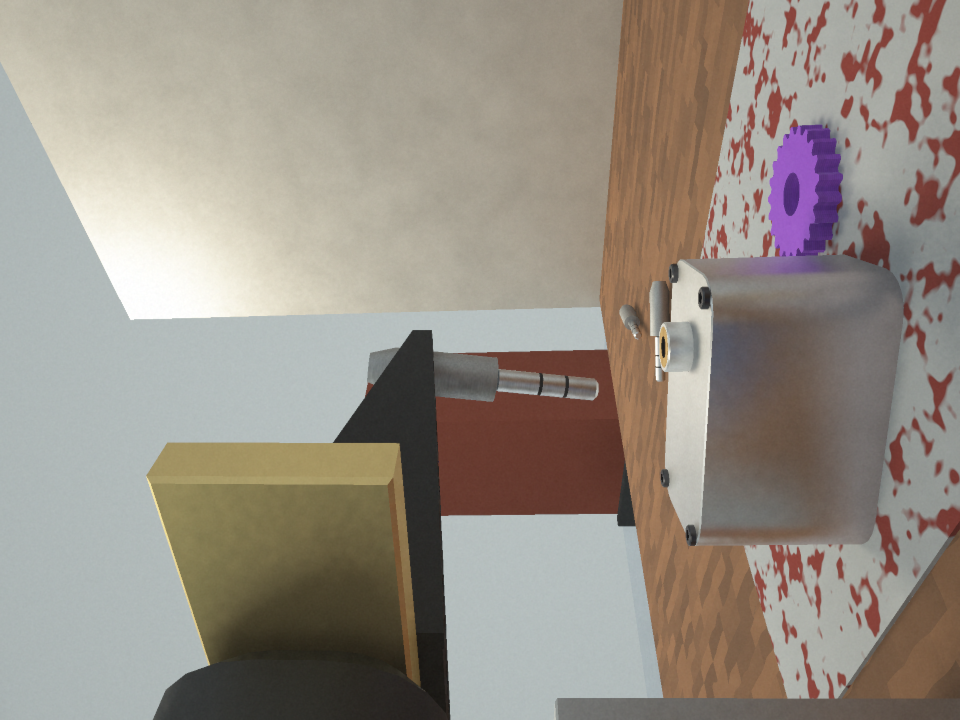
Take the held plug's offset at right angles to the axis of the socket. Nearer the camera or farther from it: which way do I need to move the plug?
Farther from it.
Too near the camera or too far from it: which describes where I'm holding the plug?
Too near the camera.
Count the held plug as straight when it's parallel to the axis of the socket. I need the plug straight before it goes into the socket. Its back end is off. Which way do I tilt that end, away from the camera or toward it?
Away from the camera.
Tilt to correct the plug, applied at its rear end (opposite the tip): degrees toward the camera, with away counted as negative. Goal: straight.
-9°
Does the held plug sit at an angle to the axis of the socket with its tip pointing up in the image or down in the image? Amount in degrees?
Down, 7°
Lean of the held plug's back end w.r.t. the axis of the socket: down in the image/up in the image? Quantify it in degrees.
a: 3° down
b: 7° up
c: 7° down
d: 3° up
b
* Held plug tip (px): [596, 389]
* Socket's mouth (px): [663, 347]
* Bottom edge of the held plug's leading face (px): [595, 397]
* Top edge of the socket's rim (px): [663, 336]
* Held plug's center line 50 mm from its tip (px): [424, 372]
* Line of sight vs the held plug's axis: 74°
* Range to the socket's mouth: 22.4 cm
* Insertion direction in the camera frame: [1.00, -0.02, -0.05]
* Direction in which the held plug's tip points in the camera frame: [0.99, 0.10, 0.11]
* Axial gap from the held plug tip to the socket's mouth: 21.6 mm
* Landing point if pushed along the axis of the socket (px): [671, 388]
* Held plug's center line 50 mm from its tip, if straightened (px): [425, 393]
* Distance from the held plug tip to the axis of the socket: 15.9 mm
